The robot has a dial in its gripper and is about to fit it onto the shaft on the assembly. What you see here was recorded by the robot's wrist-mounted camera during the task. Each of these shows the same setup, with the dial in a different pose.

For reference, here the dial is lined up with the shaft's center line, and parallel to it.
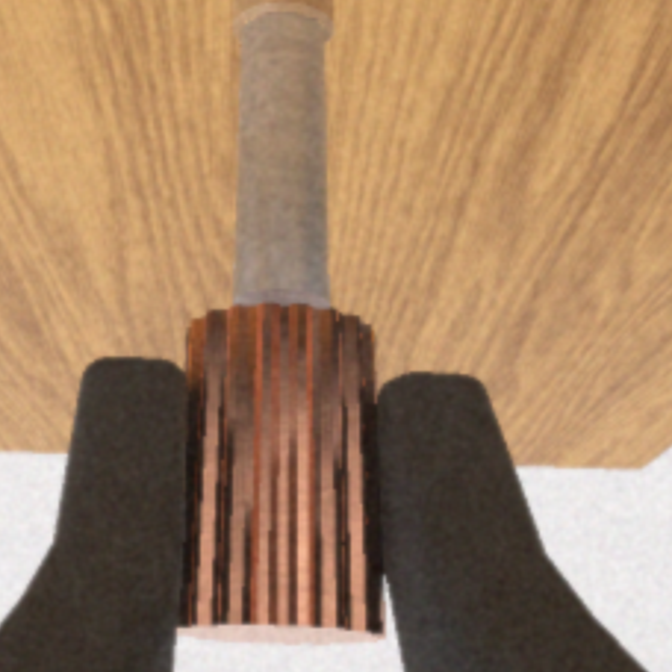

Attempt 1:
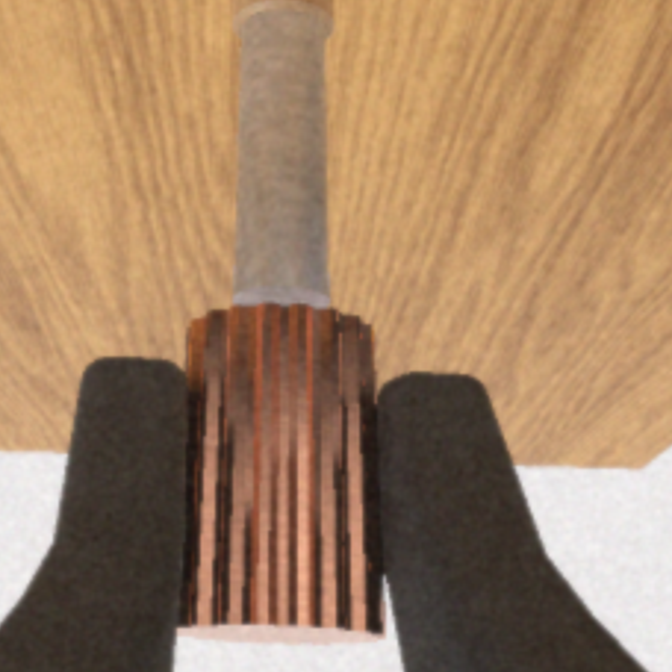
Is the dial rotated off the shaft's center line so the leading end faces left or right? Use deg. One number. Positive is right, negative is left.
0

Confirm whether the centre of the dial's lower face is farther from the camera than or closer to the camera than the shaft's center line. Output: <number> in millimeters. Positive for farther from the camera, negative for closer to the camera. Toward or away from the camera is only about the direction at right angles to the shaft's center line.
0.0

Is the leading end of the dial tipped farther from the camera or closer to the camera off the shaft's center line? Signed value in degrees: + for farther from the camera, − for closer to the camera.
0

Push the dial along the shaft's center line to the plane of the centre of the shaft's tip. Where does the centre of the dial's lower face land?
(281, 301)

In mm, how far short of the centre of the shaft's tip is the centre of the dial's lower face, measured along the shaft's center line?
2.4 mm

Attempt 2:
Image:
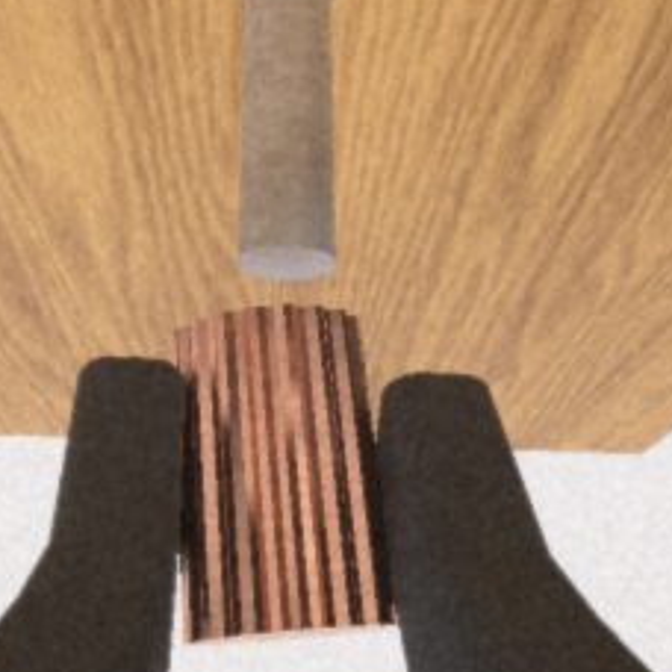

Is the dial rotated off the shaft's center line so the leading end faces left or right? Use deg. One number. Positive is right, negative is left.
-6

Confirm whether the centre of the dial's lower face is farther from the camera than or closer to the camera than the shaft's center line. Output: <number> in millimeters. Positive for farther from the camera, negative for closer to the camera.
3.6

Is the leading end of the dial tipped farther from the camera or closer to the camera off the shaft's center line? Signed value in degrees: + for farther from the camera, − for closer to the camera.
-2

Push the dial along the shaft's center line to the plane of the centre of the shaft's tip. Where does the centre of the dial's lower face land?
(266, 278)

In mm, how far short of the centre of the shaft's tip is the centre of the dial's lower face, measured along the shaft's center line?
4.3 mm

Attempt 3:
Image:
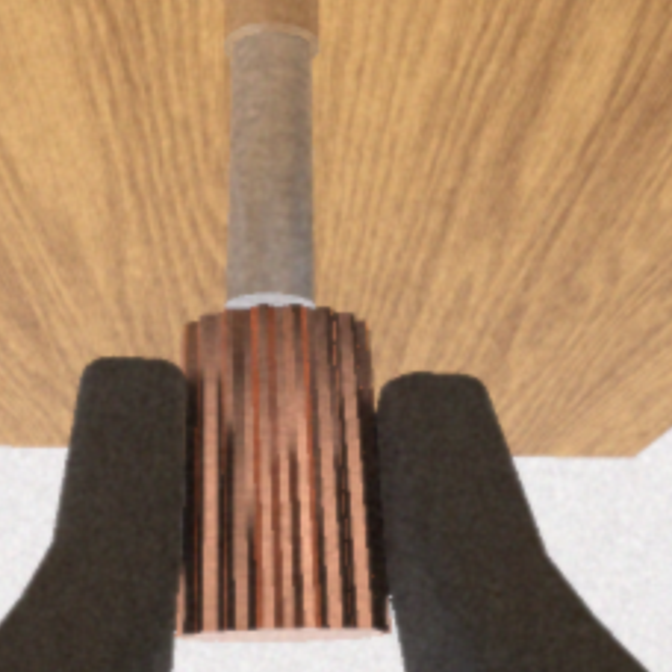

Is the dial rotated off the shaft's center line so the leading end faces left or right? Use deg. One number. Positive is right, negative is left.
-2

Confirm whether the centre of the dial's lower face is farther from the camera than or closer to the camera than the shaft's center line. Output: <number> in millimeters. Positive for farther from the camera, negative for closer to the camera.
-7.1

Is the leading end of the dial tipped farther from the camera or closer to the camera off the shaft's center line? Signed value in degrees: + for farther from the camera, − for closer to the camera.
-1

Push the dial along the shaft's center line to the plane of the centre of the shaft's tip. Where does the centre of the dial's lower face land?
(275, 280)

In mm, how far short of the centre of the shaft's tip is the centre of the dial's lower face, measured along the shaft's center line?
4.1 mm

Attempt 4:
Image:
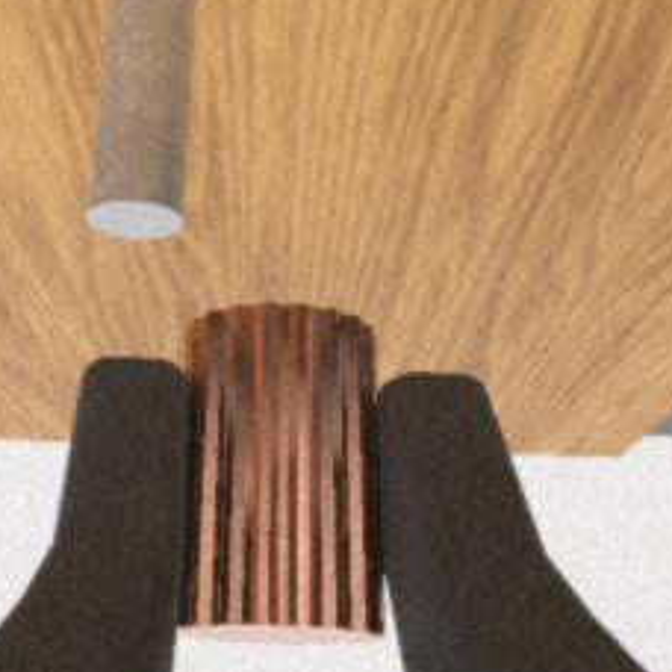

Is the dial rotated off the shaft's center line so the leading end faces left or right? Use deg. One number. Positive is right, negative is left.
0

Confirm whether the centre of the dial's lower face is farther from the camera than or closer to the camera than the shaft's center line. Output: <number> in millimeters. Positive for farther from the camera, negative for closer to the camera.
3.6

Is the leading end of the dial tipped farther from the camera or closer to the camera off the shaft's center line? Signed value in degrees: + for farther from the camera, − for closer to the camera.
0

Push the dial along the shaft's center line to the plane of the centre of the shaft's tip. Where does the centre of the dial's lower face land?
(281, 243)

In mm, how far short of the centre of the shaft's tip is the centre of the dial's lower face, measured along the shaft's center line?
7.3 mm
